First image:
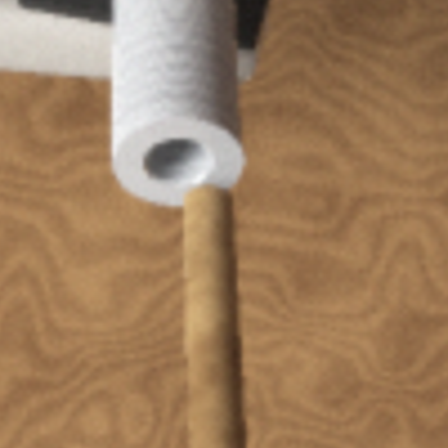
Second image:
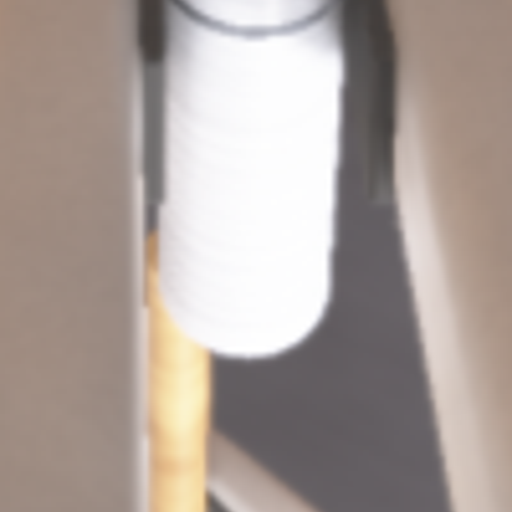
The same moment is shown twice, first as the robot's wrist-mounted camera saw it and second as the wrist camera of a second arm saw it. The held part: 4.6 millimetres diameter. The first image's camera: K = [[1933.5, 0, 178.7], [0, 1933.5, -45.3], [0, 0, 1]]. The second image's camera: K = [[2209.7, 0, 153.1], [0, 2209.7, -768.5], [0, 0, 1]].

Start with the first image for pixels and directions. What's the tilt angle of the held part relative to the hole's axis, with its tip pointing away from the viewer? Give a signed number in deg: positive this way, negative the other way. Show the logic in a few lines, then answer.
Tip at (207, 196)
20 mm back along its center line: (215, 383)
If it were straight, that would be at (215, 383)
The difference has a component of 0.0 px away from the viewer
At about 7.14 px/mm, that's 0.0 / 7.14 = 0.0 mm
Its back end leans asin(0.0 / 20) = 0° that way
So: 0
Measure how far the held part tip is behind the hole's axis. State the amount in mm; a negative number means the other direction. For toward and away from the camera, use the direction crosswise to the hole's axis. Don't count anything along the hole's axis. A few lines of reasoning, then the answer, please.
The first image: tip at (207, 196), hole at (178, 162)
The second image: tip at (178, 244), hole at (242, 277)
Let g be the gap along the axis, d the offset away from the first image's camera, and s the offset to the right in the first image
s ≈ 2.5 mm
In the first image it looks 3.1 mm out along the axis: 0.75 g + 0.66 d - 0.01 s = 3.1
In the second image it looks -4.6 mm across the axis (right is positive): -1.0 d - 0.03 s = -4.6
Solving: g = 0.2 mm, d = 4.5 mm
So: +4.5
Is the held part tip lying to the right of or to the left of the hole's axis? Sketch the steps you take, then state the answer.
Tip at (207, 196), hole at (178, 162)
Gap along the axis ≈ 0.1 mm
Pushed straight in, it lands at (207, 194)
Its miss has a component of 28.5 px to the right
Scale that way ≈ 11.25 px/mm
Offset = 28.5 / 11.25 = 2.5 mm
So: right
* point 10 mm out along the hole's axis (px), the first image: (180, 252)
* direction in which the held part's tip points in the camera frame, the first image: [-0.02, -0.68, 0.74]
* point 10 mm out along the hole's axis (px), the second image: (239, 370)
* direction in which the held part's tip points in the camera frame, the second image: [0.00, -0.88, -0.47]
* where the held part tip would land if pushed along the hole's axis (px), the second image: (178, 242)
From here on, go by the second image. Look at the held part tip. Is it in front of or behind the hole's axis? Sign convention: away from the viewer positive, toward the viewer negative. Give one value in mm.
+2.5
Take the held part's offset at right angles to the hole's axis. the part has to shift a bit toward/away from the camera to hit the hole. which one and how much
toward, 2.5 mm
